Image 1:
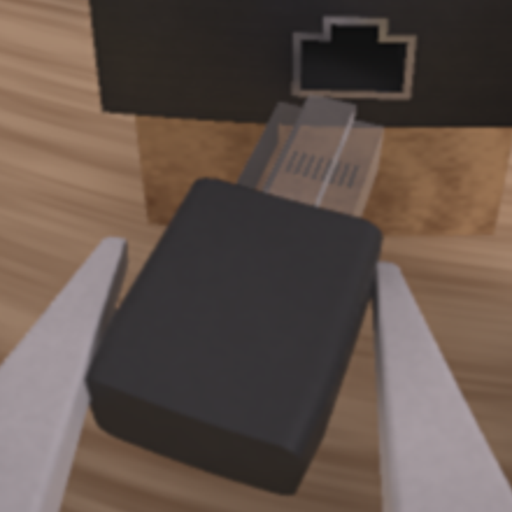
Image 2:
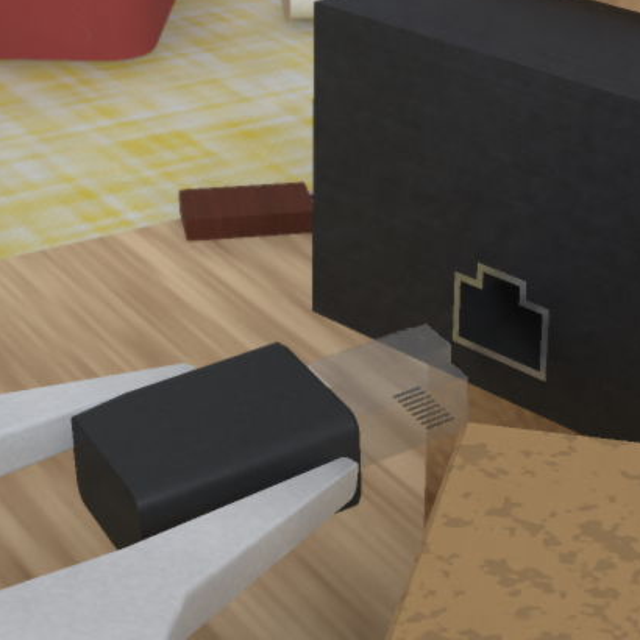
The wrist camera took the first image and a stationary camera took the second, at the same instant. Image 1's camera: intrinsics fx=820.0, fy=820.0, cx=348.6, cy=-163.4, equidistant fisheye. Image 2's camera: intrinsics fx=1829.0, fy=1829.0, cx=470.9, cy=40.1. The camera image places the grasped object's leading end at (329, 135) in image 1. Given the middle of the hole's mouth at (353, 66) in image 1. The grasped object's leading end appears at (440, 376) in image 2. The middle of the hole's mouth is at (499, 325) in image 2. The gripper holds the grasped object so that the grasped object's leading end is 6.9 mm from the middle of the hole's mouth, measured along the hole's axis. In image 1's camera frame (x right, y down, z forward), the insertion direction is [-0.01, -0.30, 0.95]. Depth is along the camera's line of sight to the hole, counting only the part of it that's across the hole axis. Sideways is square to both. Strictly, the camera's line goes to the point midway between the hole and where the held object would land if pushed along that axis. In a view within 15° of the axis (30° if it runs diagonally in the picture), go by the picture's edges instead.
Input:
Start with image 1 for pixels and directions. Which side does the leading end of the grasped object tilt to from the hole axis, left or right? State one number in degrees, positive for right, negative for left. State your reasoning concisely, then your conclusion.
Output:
Leading end at (329, 135)
30 mm back along its center line: (230, 356)
If it were straight, that would be at (328, 355)
The difference has a component of 100.5 px left
At about 12.24 px/mm, that's 100.5 / 12.24 = 8.2 mm
Its back end leans asin(8.2 / 30) = 16° that way, so its leading end points right
So: 16

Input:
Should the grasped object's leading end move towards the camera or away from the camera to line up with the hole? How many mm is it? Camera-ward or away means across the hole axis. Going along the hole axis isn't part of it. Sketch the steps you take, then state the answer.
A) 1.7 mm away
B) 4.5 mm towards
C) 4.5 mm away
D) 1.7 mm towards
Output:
Image 1: leading end at (329, 135), hole at (353, 66)
Image 2: leading end at (440, 376), hole at (499, 325)
Let g be the gap along the axis, d the offset away from image 1's camera, and s the offset to the right in image 1
s ≈ -2.7 mm
In image 1 it looks 7.5 mm out along the axis: 0.55 g + 0.83 d + 0.02 s = 7.5
In image 2 it looks 2.1 mm across the axis (down is positive): 0.81 d + 0.58 s = 2.1
Solving: g = 6.9 mm, d = 4.5 mm
So: B

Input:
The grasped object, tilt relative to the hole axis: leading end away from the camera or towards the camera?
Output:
towards

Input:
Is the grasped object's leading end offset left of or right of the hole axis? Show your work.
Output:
Leading end at (329, 135), hole at (353, 66)
Gap along the axis ≈ 6.9 mm
Pushed straight in, it lands at (330, 98)
Its miss has a component of 23.4 px left
Scale that way ≈ 8.73 px/mm
Offset = 23.4 / 8.73 = 2.7 mm
So: left

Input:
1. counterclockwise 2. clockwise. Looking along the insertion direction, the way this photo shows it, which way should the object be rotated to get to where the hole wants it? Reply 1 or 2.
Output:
1

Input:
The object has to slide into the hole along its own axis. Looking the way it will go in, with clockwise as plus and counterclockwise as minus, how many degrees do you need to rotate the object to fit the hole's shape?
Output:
-3°
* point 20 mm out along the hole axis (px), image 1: (357, 183)
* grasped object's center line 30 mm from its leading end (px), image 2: (190, 467)
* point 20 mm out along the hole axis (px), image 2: (373, 387)
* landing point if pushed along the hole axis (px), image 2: (481, 355)

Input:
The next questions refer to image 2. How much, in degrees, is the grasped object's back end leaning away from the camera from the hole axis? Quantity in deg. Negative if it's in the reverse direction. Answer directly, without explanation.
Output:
15
